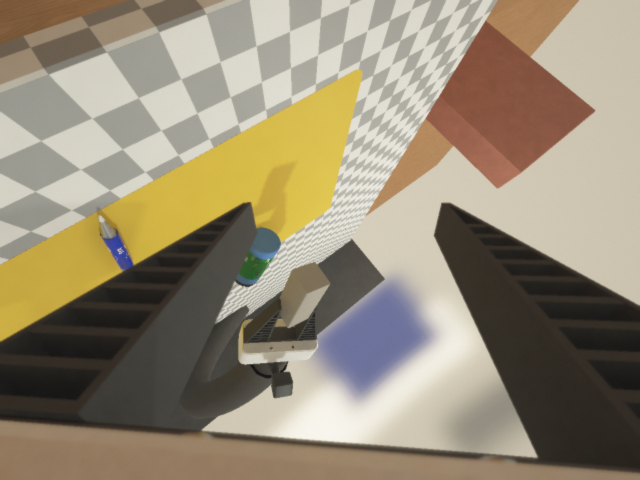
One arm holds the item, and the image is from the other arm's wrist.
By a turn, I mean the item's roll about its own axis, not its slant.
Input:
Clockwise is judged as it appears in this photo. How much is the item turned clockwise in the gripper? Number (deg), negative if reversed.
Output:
-24
